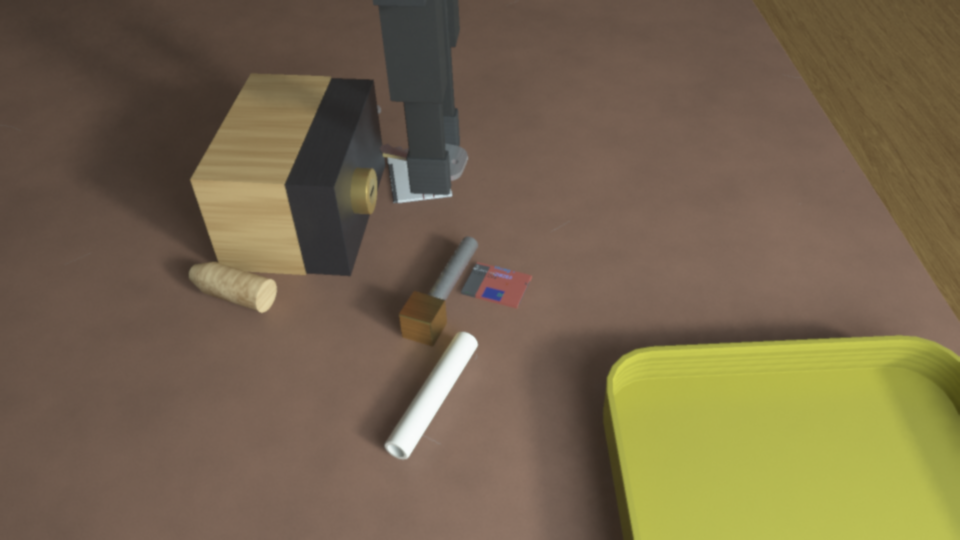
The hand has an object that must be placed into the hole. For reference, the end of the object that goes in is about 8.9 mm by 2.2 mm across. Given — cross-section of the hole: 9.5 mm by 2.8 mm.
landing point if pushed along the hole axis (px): (374, 148)
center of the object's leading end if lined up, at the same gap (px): (378, 191)
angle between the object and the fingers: 94°
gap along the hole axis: 3.7 mm
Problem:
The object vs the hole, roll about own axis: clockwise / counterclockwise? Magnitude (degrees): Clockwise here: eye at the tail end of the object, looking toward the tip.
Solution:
Unclear from this view: probably between 20° clockwise and 9° counterclockwise. A closer look or another angle would help.
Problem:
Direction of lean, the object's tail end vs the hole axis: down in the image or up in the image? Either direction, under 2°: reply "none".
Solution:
down
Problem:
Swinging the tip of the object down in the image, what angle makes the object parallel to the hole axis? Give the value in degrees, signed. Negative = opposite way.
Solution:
9
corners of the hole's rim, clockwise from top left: (373, 184), (374, 187), (370, 198), (369, 194)
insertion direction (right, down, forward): [-0.99, -0.06, 0.10]
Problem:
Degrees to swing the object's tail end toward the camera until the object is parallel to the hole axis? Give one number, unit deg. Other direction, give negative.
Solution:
-4
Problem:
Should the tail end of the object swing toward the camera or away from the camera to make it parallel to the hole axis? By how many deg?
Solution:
away, 4°
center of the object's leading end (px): (380, 148)
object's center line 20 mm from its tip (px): (415, 155)
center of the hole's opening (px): (372, 191)
